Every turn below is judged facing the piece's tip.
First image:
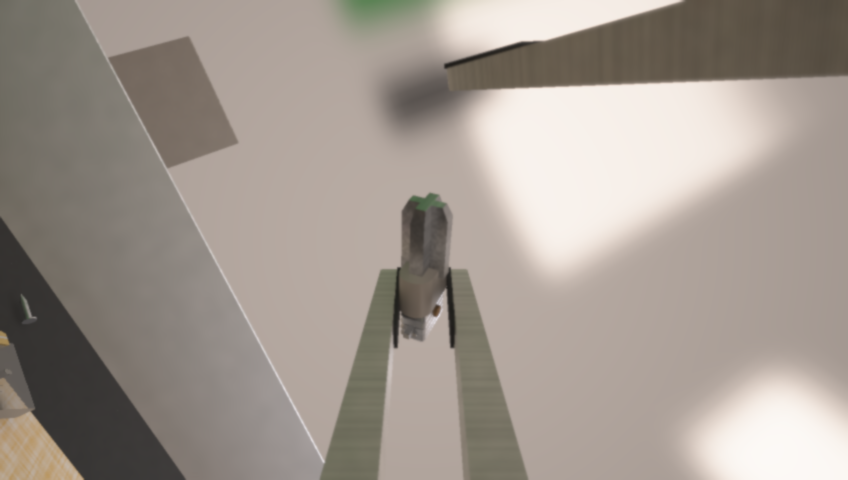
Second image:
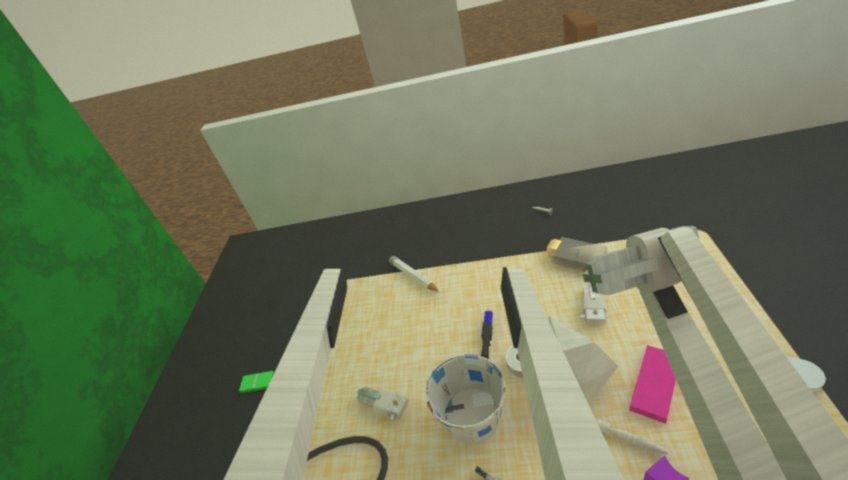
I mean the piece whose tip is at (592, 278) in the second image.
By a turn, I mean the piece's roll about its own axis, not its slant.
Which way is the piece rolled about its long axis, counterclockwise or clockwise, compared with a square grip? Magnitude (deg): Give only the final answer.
Clockwise, 23.0 degrees
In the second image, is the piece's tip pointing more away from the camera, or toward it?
Toward
